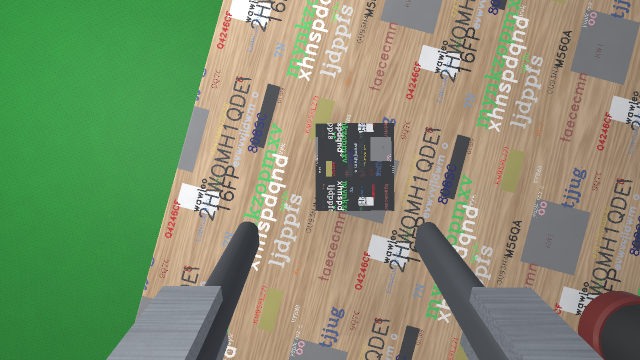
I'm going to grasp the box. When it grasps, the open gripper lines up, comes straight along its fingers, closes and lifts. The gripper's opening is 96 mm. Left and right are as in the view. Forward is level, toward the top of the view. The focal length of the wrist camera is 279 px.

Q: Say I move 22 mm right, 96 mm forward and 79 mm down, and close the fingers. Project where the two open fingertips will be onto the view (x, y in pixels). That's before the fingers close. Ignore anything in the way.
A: [303, 112] and [409, 113]

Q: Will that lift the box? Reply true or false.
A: false

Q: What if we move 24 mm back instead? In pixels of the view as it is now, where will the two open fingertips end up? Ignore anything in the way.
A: [259, 274] and [415, 275]

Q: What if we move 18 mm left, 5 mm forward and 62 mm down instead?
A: [253, 216] and [368, 216]

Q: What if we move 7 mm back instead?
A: [259, 247] and [415, 248]

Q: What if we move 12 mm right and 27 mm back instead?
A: [278, 280] and [435, 281]

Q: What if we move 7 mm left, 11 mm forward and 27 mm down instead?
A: [258, 213] and [392, 214]

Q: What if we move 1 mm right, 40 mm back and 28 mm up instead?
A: [249, 323] and [436, 324]
